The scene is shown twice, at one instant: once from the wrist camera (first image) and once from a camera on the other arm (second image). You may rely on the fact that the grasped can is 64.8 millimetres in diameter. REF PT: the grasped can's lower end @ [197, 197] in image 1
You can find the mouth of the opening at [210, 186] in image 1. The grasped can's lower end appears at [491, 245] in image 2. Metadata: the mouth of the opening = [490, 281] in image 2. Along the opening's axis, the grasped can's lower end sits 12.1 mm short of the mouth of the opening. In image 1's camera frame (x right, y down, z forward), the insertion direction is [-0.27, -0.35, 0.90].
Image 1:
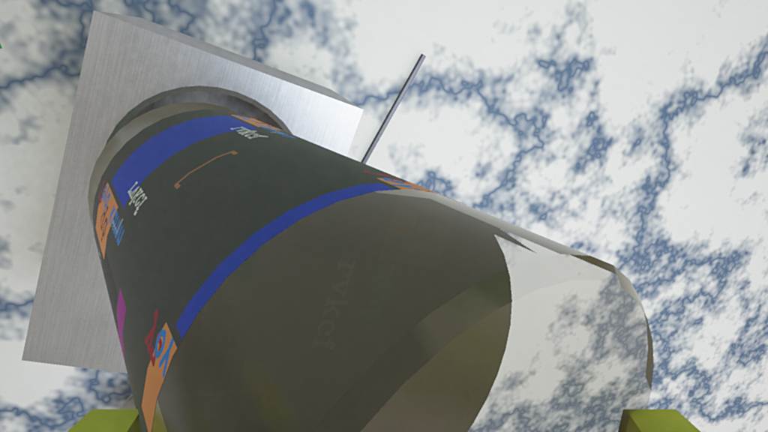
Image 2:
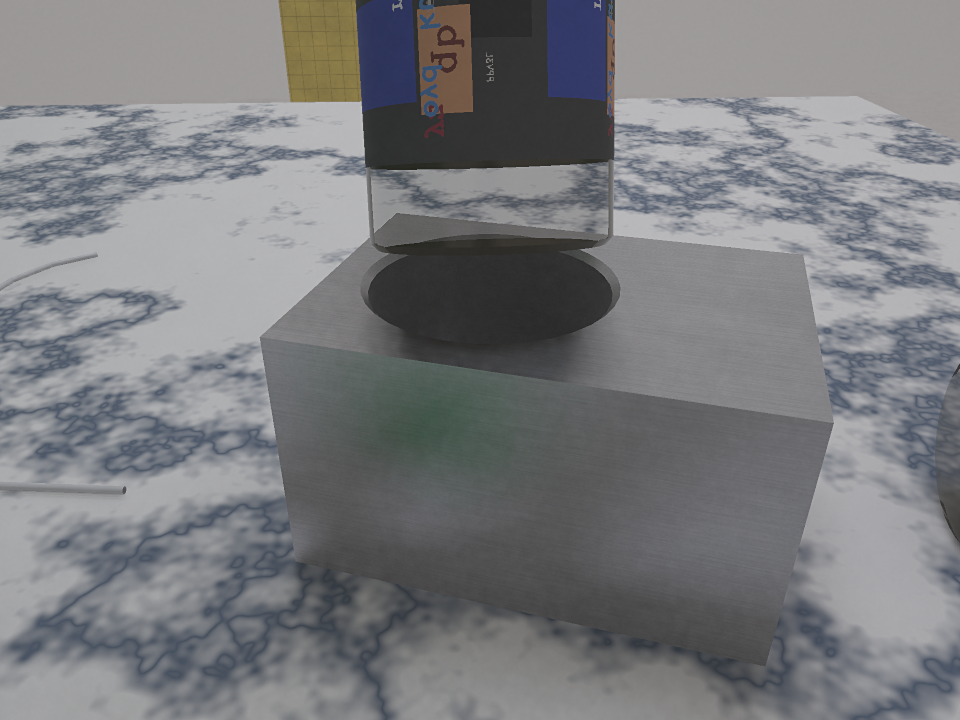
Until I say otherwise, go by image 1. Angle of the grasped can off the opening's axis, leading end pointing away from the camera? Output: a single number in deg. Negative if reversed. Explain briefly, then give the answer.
Leading end at [197, 197]
50 mm back along its center line: [244, 247]
If it were straight, that would be at [180, 258]
The difference has a component of 19.0 px toward the camera
At about 3.57 px/mm, that's 19.0 / 3.57 = 5.3 mm
Its tail end leans asin(5.3 / 50) = 6° that way, so its leading end points away from the camera
Answer: +6
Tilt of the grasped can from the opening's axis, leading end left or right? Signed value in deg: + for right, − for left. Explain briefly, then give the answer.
Leading end at [197, 197]
50 mm back along its center line: [244, 247]
If it were straight, that would be at [180, 258]
The difference has a component of 59.9 px right
At about 4.09 px/mm, that's 59.9 / 4.09 = 14.6 mm
Its tail end leans asin(14.6 / 50) = 17° that way, so its leading end points left
Answer: -17
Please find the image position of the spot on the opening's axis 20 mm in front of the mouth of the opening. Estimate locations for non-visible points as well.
[206, 204]
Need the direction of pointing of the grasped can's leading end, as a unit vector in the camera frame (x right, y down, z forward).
[-0.55, -0.30, 0.78]
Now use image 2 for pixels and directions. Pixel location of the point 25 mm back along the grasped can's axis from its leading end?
[489, 149]
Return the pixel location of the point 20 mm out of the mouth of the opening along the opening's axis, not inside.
[490, 213]
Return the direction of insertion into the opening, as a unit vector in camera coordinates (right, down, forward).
[0.00, 0.86, 0.51]
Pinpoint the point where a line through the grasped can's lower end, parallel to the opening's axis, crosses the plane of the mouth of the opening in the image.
[491, 286]
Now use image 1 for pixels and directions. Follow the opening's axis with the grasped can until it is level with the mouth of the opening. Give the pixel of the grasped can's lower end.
[200, 187]
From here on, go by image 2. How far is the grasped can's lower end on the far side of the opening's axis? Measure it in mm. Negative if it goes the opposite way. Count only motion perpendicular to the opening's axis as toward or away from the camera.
-3.4
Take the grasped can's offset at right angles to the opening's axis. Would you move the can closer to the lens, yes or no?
No
